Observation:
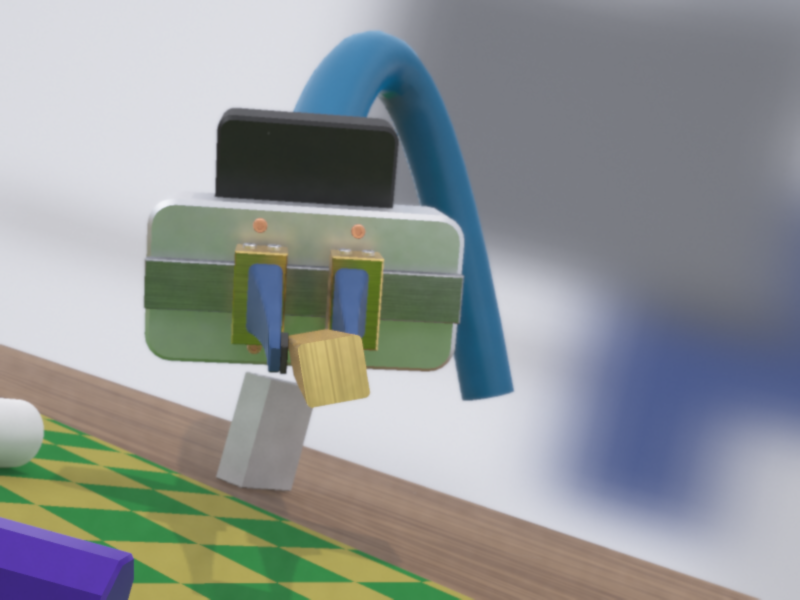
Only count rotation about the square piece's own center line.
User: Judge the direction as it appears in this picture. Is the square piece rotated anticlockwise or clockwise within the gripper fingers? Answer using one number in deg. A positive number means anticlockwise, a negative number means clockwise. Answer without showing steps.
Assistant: 12
